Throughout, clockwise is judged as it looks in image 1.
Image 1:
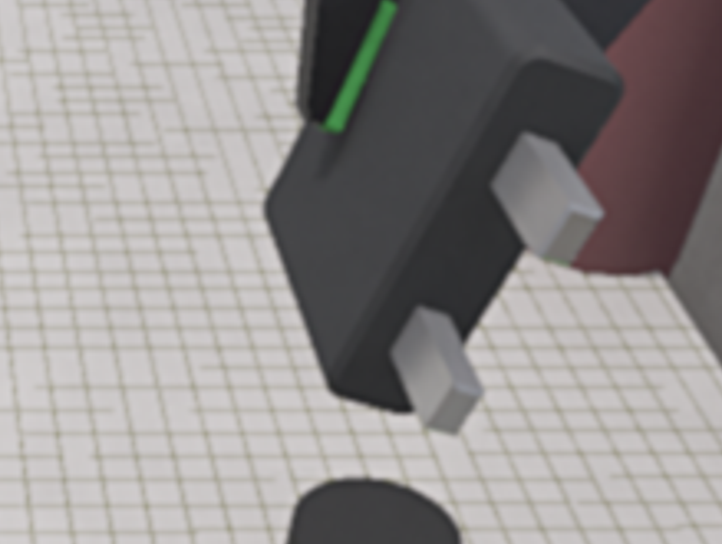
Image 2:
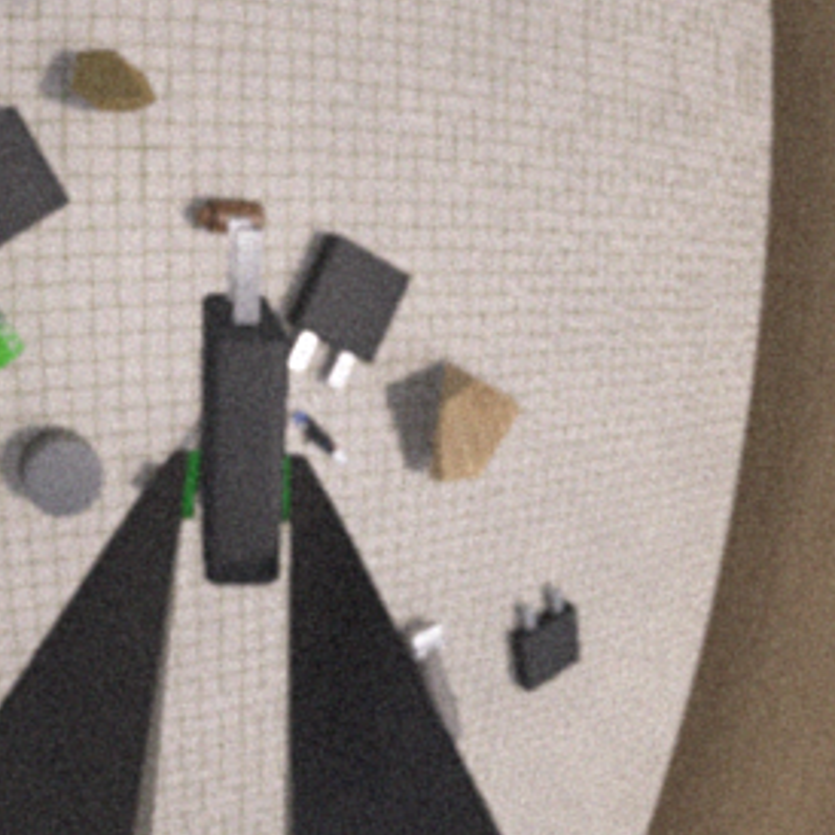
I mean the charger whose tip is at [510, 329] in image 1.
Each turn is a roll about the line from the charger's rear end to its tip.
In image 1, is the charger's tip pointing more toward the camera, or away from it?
toward
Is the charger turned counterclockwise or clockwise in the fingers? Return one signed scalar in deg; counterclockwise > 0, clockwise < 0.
5.7
